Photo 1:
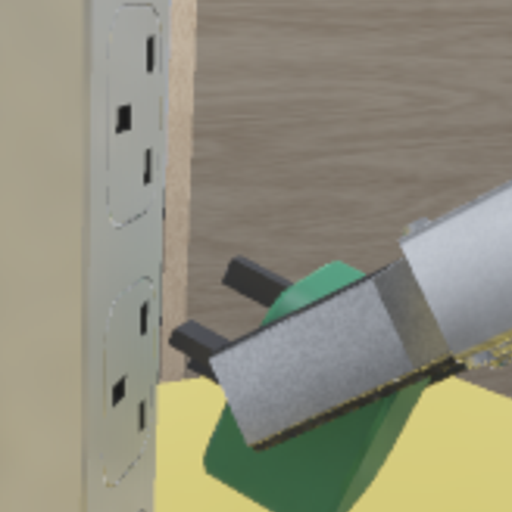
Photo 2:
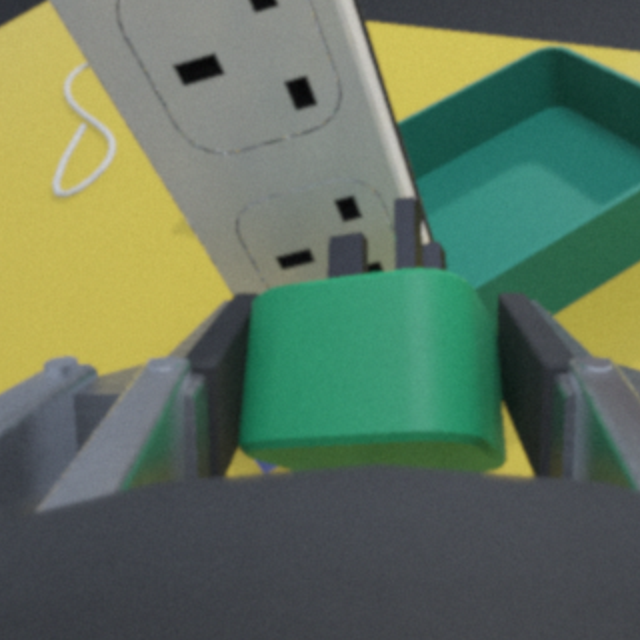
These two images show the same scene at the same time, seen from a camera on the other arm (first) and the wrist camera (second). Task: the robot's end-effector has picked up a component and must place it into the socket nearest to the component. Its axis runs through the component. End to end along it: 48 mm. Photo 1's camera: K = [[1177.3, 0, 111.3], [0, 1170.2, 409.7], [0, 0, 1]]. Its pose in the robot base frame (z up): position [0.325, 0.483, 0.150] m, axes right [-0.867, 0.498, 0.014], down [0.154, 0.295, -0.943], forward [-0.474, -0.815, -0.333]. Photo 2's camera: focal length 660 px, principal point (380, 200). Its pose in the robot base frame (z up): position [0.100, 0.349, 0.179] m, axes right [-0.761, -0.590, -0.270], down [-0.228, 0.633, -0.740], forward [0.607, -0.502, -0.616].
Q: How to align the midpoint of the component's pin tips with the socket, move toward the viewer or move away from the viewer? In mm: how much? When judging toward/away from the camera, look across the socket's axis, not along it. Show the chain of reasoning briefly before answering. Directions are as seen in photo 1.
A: Photo 1: leading end at (193, 322), socket at (129, 380)
Photo 2: leading end at (380, 232), socket at (324, 251)
Let g be the gap along the axis, d the offset away from photo 1's camera, and s the offset downward in photo 1
s ≈ -13.8 mm
In photo 1 it looks 12.1 mm out along the axis: 0.96 g + 0.28 d + 0.01 s = 12.1
In photo 2 it looks 12.4 mm across the axis (right is positive): 1.0 d + 0.02 s = 12.4
Solving: g = 9.1 mm, d = 12.7 mm
Answer: toward, 12.7 mm
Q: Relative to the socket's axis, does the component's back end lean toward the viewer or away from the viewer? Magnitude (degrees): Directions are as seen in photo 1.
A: toward, 4°
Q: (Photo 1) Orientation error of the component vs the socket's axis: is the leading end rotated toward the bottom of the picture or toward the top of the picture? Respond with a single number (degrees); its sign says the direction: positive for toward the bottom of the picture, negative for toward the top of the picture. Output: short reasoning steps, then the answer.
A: Leading end at (193, 322)
30 mm back along its center line: (314, 389)
If it were straight, that would be at (333, 335)
The difference has a component of 55.2 px toward the bottom of the picture
At about 4.8 px/mm, that's 55.2 / 4.8 = 11.5 mm
Its back end leans asin(11.5 / 30) = 23° that way, so its leading end points toward the top of the picture
Answer: -23
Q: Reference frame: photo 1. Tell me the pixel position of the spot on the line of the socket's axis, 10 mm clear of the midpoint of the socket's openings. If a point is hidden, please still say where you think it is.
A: (176, 386)
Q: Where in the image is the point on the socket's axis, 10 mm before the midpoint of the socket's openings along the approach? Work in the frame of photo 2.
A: (324, 281)
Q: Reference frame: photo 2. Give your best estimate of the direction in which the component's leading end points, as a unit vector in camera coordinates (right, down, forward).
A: [0.00, -0.87, 0.48]
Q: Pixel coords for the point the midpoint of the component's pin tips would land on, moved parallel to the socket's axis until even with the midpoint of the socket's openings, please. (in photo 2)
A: (377, 206)
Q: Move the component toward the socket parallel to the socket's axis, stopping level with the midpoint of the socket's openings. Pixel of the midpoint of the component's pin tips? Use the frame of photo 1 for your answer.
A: (152, 318)
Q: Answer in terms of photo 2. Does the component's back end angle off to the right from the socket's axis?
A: no
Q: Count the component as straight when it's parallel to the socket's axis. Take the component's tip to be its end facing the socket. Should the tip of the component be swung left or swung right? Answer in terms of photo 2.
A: It should be swung left.
